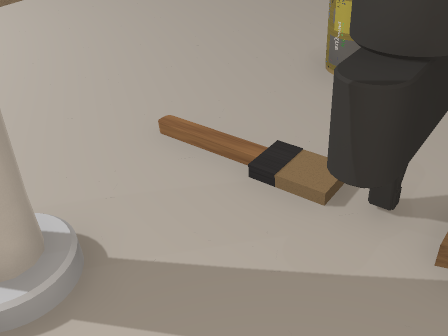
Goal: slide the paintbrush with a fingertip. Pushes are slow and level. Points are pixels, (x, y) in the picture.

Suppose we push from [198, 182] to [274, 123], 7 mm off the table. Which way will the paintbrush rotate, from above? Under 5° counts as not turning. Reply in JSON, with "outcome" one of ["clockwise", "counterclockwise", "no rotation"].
{"outcome": "clockwise"}
